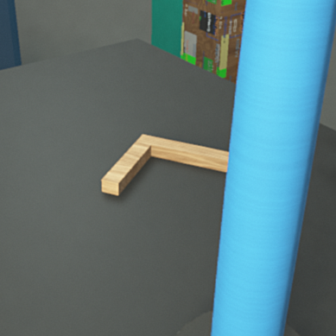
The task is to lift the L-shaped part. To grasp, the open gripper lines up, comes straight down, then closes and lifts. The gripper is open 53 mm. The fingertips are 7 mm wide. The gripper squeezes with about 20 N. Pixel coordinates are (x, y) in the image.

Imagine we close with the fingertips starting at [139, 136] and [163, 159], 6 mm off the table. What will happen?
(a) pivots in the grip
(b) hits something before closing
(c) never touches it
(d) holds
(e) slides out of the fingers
d
